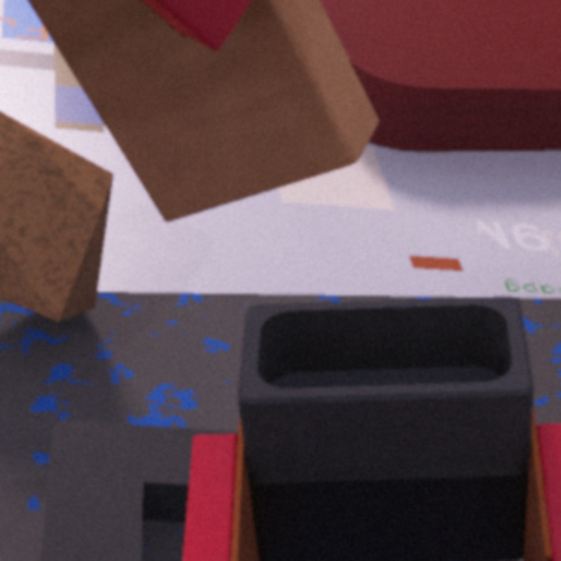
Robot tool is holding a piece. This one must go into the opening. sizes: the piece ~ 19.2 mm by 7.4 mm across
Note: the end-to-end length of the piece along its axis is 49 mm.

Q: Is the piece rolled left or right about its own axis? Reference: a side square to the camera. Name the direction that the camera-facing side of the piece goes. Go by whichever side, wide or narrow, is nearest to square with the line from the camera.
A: Left

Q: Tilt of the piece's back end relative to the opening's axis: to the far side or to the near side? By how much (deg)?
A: 7° to the far side

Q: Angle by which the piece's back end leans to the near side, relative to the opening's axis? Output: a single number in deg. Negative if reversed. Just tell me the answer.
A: -7

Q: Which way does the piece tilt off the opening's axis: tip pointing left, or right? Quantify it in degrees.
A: 23° right

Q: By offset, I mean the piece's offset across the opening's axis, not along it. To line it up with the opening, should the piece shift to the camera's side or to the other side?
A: the other side

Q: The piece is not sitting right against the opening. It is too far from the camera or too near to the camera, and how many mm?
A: Too near to the camera, by 4.7 mm.

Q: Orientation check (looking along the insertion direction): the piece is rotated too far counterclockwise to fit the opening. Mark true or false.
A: False
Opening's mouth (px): (384, 345)
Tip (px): (270, 172)
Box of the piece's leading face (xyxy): [162, 117, 381, 224]
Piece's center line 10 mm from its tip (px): (210, 64)
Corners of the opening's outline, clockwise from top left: (261, 311), (504, 303), (515, 381), (255, 389)
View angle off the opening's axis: 53°
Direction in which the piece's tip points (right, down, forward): [0.42, 0.72, 0.56]
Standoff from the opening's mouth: 21.9 mm
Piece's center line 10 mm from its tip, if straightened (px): (259, 58)
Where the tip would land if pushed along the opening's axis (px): (289, 380)
